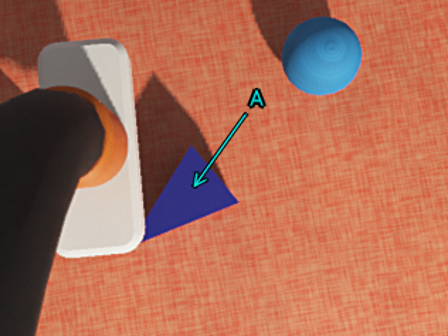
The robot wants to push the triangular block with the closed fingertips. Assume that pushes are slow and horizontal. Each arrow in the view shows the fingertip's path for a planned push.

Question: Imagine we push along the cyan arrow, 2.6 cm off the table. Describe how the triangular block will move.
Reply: It slides along with almost no turn.

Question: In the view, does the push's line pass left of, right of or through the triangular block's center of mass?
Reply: Through it

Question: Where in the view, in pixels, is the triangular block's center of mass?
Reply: (186, 197)

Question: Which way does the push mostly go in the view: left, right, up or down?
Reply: down
